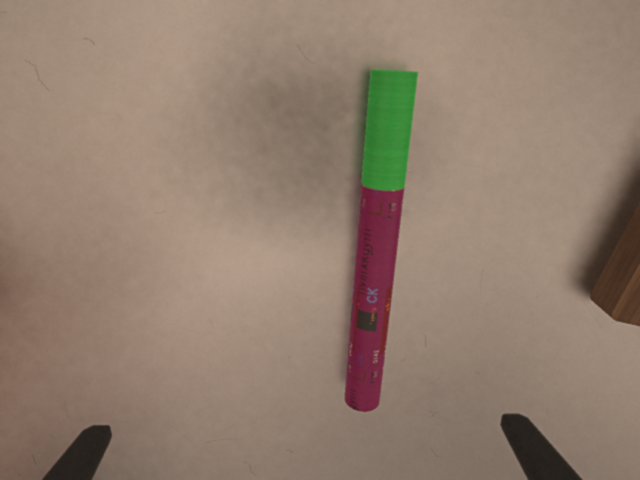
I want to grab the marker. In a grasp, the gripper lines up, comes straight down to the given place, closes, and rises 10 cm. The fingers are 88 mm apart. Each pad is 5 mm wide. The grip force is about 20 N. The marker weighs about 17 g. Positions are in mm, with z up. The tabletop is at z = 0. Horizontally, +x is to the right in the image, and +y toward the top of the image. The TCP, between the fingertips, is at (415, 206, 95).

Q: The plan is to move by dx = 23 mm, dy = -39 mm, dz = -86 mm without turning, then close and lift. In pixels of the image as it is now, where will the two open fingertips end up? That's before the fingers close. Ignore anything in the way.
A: (258, 348) and (463, 343)

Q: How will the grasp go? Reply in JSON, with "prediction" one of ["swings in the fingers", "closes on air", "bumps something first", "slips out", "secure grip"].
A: {"prediction": "secure grip"}
